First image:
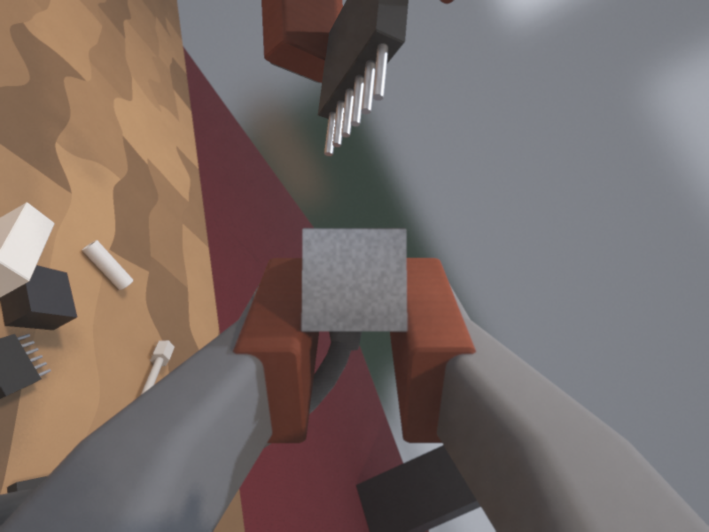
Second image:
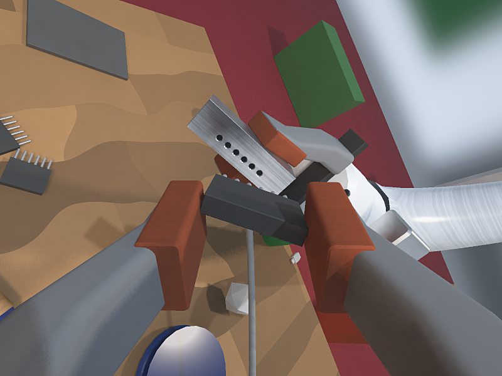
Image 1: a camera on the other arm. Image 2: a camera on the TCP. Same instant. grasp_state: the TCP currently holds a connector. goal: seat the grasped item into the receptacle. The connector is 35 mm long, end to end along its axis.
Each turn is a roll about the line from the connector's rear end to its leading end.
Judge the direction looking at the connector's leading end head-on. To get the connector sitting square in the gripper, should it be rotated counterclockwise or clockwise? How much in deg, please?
19° clockwise
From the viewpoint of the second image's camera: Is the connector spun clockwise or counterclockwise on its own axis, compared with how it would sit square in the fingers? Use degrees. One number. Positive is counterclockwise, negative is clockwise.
-19
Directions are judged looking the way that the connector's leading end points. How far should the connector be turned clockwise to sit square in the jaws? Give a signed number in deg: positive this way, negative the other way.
-19
